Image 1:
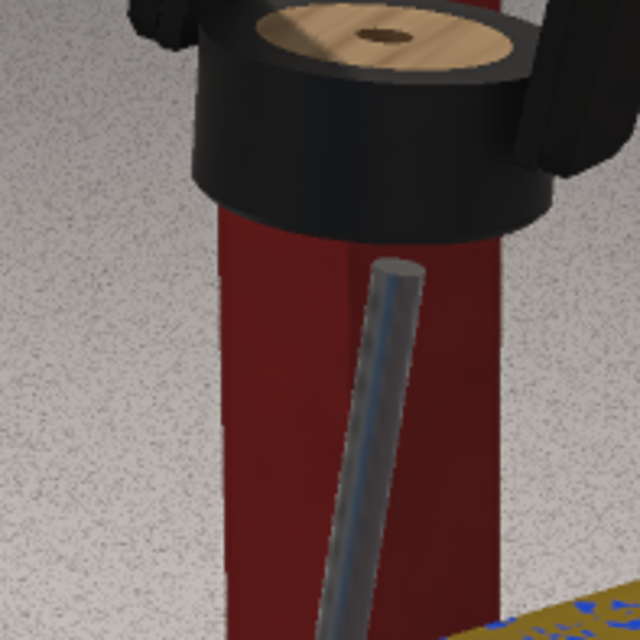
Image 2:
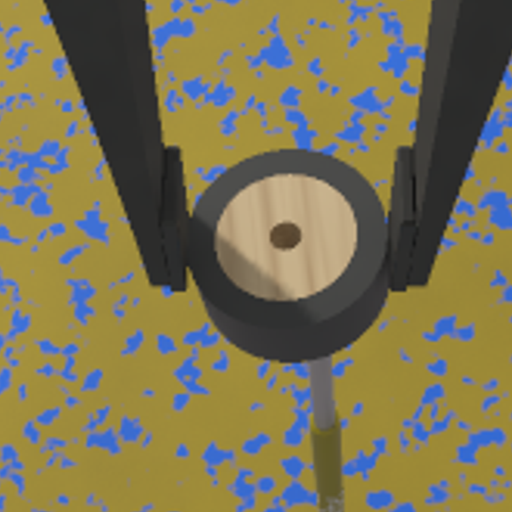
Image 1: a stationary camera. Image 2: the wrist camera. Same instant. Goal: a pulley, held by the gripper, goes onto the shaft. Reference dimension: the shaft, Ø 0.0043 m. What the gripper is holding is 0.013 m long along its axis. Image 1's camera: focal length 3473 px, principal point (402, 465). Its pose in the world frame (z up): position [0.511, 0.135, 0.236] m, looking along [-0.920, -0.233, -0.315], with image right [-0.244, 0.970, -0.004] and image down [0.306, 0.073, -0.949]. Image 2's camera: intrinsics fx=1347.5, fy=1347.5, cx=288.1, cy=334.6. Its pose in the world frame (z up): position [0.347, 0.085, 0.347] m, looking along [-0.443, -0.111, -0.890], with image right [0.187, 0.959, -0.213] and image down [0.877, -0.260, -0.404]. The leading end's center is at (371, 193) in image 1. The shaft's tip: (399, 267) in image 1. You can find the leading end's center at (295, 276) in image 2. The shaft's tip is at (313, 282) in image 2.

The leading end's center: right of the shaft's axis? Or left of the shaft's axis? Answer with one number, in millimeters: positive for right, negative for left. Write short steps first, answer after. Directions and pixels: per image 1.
Leading end at (371, 193), shaft at (399, 267)
Gap along the axis ≈ 6.1 mm
Pushed straight on, it lands at (360, 264)
Its miss has a component of 38.6 px left
Scale that way ≈ 12.39 px/mm
Offset = 38.6 / 12.39 = 3.1 mm
So: -3.1
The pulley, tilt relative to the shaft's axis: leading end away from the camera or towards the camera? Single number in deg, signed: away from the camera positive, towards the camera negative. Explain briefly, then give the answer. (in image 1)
If it were straight, the pulley would be seen about 73° from end-on
It's seen about 73° from end-on
Its rear end leans 73 - 73 = 0°
So: 0
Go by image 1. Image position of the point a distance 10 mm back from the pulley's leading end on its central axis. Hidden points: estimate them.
(381, 71)
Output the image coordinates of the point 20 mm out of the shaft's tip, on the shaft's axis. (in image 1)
(437, 28)
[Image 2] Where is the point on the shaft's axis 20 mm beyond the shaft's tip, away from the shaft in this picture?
(308, 217)
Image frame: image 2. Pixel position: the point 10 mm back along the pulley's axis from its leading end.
(288, 245)
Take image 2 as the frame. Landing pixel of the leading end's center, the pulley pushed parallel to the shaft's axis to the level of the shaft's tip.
(297, 295)
